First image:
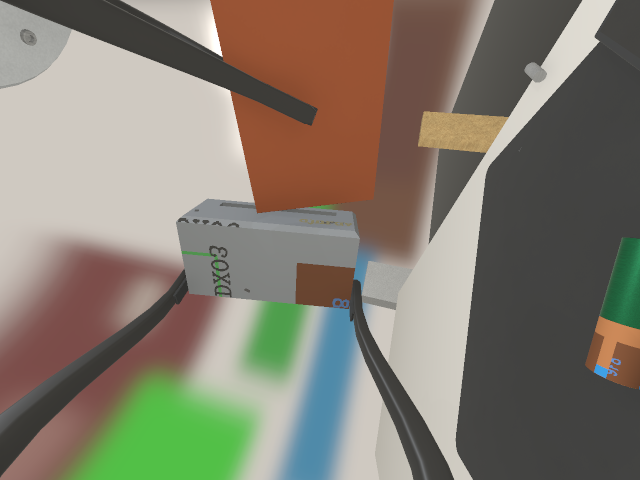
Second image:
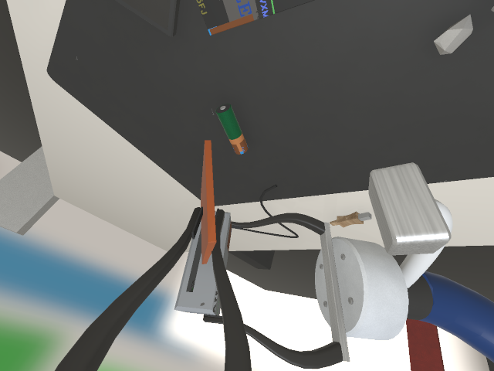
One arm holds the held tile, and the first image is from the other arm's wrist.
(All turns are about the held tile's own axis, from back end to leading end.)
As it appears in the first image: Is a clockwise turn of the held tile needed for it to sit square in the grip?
yes
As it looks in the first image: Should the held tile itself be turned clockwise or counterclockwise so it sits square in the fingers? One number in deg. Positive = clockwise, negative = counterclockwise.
13
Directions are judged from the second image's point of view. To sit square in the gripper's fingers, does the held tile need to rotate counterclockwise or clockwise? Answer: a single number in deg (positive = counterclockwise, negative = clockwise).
-13
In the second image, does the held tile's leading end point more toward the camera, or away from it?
away
